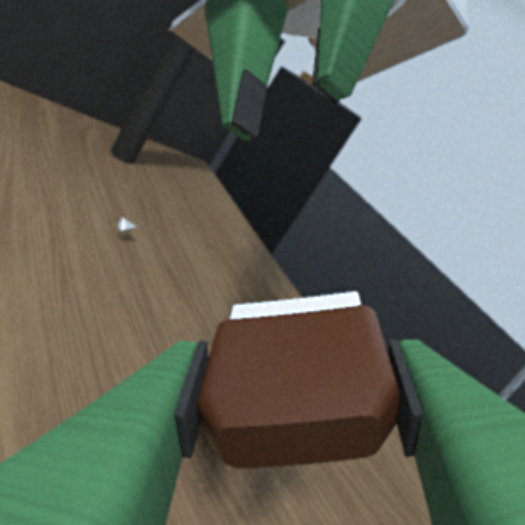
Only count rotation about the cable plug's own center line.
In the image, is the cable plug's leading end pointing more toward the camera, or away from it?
Away
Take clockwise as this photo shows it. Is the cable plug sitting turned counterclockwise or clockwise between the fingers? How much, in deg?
6.7° counterclockwise
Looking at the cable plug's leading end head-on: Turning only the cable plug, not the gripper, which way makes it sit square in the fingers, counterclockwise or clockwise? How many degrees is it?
6.7° counterclockwise
